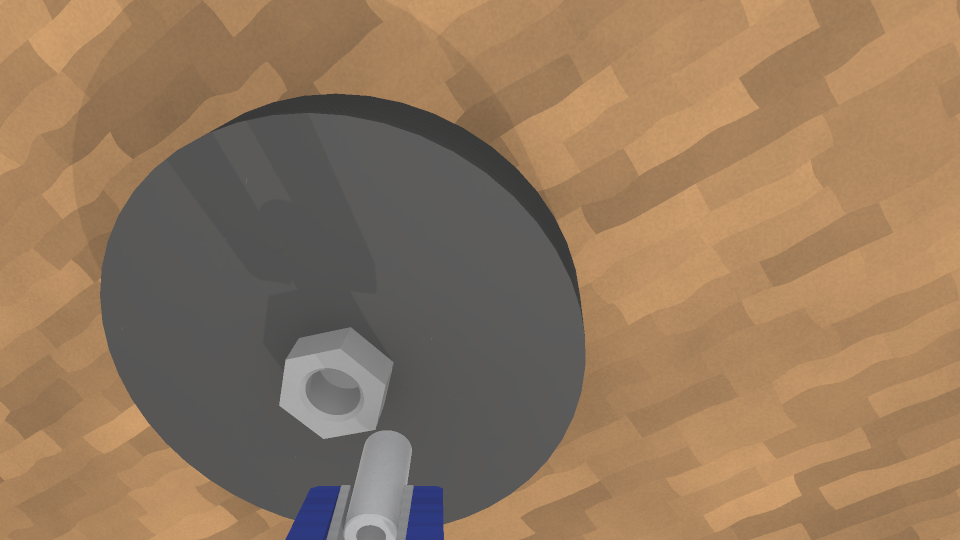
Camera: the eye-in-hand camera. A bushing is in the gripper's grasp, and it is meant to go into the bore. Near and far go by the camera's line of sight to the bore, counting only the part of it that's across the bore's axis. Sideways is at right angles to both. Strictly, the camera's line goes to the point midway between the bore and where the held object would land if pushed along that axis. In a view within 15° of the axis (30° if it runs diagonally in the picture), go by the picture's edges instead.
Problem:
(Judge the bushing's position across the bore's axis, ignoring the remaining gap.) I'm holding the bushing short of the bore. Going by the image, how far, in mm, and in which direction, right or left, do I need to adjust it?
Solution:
16.7 mm, left

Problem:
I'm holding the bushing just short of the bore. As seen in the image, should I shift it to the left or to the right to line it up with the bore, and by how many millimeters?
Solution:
To the left, 16.7 mm

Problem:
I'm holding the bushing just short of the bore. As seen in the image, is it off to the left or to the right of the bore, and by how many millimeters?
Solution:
To the right, 16.7 mm

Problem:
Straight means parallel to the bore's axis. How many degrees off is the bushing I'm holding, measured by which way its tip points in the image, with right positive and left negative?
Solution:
-4°

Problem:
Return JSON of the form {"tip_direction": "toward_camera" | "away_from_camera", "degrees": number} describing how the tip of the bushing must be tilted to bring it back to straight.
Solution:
{"tip_direction": "toward_camera", "degrees": 4}

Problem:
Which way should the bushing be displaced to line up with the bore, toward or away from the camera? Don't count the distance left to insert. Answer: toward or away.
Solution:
toward

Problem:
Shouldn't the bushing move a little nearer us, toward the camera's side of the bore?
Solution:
Yes
